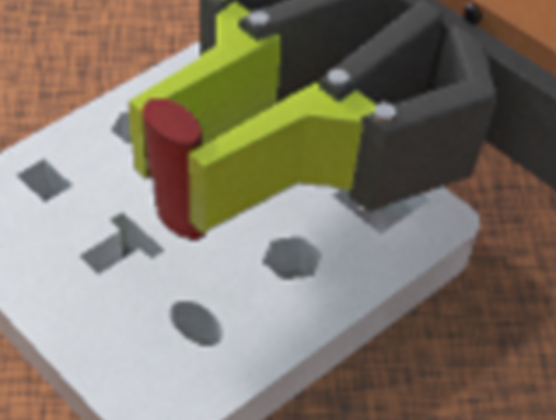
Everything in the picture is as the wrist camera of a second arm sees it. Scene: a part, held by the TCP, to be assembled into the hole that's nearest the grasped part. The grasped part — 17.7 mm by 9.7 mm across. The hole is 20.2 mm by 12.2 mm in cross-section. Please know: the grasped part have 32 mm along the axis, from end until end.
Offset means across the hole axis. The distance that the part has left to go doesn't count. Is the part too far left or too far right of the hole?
left

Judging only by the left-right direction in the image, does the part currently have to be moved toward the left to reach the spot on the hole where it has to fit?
No

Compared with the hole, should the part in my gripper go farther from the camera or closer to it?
It should go farther from the camera.

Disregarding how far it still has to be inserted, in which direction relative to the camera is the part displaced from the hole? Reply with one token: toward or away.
toward

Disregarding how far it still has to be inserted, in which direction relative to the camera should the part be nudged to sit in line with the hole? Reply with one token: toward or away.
away
